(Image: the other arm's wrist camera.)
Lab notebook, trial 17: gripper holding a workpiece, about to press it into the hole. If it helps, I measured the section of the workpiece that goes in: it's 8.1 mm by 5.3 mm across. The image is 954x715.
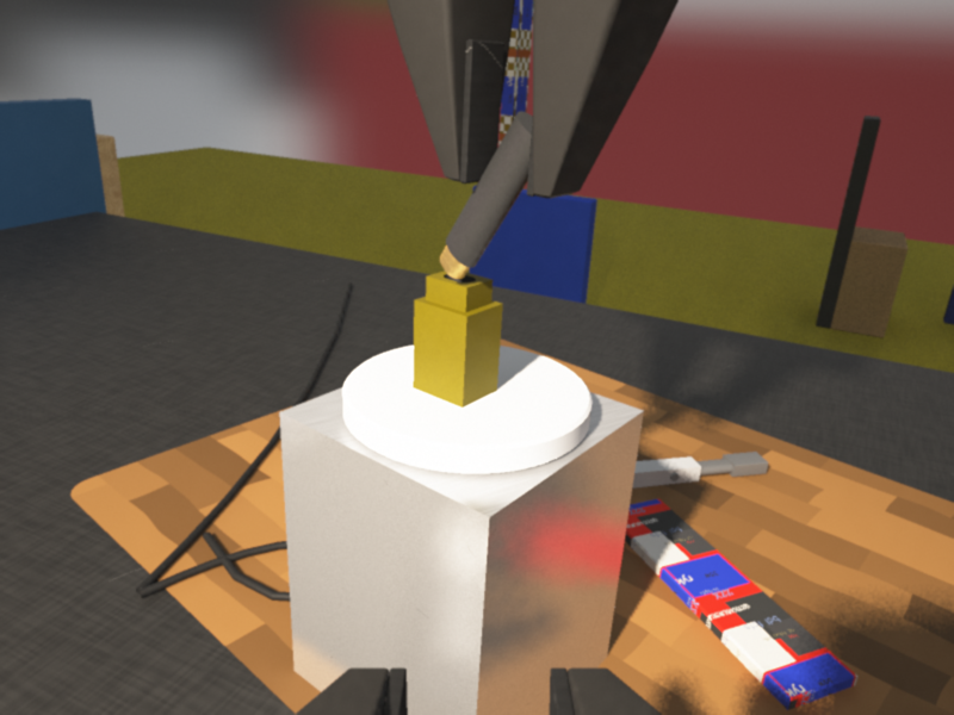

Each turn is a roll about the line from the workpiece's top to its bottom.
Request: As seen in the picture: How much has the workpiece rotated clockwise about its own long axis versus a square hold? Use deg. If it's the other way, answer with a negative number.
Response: 17
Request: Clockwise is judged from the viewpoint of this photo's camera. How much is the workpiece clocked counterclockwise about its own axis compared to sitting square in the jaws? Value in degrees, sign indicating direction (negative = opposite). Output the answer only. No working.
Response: -17
